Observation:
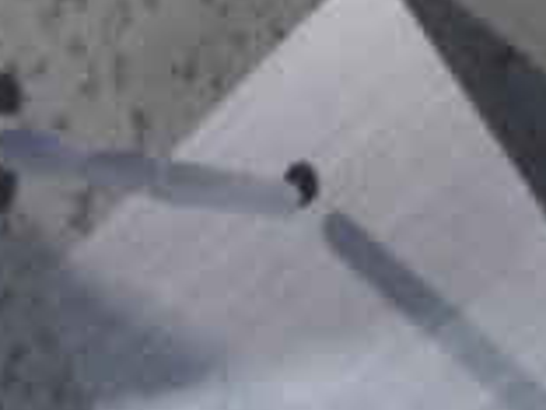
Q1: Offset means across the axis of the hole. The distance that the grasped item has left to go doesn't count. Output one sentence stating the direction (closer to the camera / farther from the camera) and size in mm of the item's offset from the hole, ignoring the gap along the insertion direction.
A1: The item is 1.1 mm closer to the camera.
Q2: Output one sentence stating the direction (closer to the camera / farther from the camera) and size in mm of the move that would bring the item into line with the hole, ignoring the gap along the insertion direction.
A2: Move it 1.1 mm farther from the camera.
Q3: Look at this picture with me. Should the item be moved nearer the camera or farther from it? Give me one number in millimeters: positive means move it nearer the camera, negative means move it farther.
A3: -1.1 mm
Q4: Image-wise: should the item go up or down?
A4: Up
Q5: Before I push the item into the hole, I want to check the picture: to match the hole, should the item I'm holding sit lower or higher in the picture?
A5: higher
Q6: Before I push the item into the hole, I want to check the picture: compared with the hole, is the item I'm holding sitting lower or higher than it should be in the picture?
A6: lower
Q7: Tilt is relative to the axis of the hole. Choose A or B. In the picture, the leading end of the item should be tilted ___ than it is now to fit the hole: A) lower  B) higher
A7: B
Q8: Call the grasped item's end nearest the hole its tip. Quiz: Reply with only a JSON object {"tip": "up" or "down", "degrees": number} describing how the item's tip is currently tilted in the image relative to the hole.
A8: {"tip": "down", "degrees": 7.2}
